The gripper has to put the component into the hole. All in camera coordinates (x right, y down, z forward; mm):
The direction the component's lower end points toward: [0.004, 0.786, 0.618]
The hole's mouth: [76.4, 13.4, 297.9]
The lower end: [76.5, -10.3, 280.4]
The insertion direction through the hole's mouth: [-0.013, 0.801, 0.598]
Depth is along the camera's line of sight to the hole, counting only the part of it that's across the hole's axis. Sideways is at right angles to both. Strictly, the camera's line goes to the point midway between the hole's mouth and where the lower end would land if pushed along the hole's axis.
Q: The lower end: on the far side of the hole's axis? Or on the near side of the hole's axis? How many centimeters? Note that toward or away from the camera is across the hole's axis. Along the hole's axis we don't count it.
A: 0.01 cm to the far side
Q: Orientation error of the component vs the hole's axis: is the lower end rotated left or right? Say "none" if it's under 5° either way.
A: none
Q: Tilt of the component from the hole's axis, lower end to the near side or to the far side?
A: Far side
